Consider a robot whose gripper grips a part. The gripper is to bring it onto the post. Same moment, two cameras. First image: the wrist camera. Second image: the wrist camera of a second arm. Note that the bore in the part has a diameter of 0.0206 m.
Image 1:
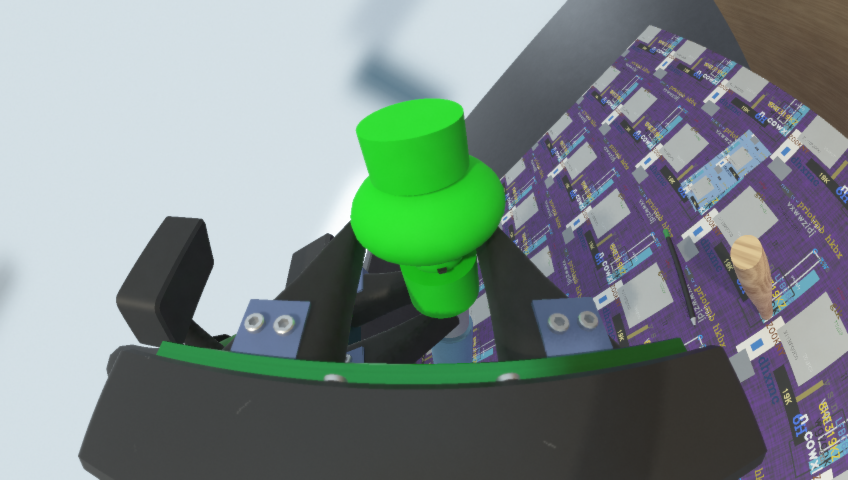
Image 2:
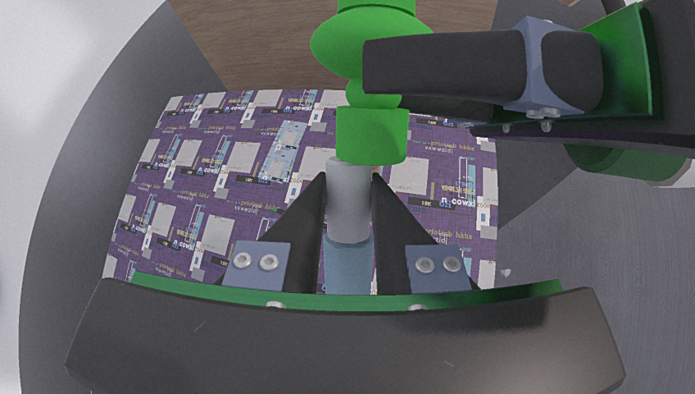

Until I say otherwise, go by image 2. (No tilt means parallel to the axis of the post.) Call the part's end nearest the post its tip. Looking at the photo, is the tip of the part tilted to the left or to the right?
To the left.
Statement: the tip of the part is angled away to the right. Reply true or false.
false
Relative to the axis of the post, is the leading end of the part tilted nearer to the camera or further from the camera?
Further
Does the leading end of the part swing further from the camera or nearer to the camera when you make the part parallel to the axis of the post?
Nearer
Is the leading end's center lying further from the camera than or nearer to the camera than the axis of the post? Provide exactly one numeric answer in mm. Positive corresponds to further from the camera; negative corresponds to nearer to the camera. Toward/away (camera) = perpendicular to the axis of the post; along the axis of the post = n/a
-2.0
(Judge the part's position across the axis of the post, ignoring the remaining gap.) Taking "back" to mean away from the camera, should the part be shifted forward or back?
back
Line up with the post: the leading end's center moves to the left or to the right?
Left
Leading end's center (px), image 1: (444, 289)
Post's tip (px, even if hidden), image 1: (446, 275)
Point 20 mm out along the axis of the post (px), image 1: (443, 239)
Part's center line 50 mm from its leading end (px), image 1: (423, 185)
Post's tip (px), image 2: (348, 158)
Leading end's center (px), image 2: (370, 156)
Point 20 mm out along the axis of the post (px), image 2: (348, 109)
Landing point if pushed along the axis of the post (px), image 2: (370, 159)
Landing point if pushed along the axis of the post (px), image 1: (444, 291)
